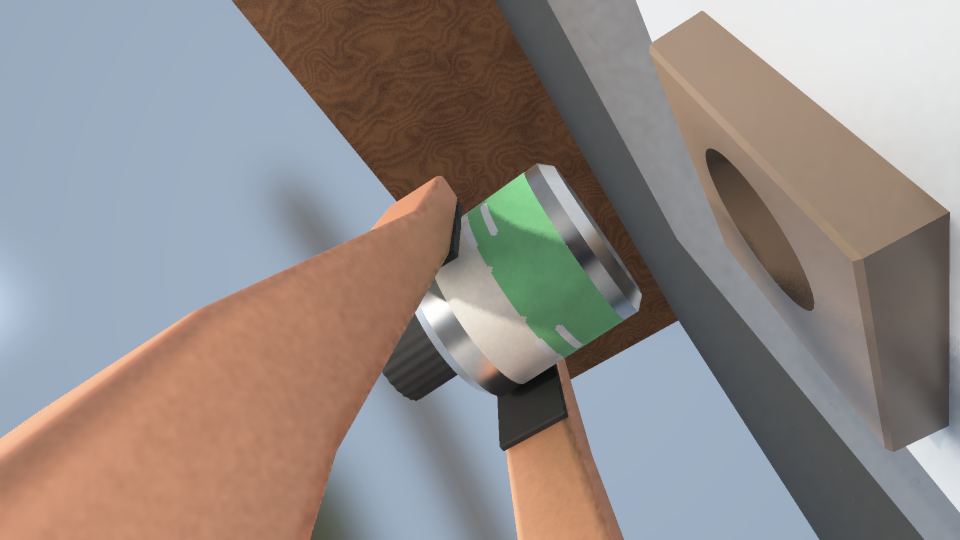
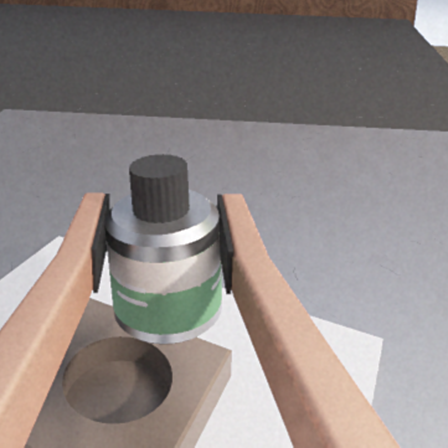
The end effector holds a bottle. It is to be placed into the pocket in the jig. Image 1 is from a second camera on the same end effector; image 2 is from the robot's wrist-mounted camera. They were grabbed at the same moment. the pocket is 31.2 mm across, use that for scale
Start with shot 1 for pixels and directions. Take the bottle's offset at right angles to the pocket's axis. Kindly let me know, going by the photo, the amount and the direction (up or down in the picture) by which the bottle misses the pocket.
Up, 13.0 mm
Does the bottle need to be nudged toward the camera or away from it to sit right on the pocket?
Away from it
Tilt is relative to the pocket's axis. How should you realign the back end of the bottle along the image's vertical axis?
Tilt it up
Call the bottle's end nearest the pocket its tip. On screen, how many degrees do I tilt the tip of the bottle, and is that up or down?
3°, down
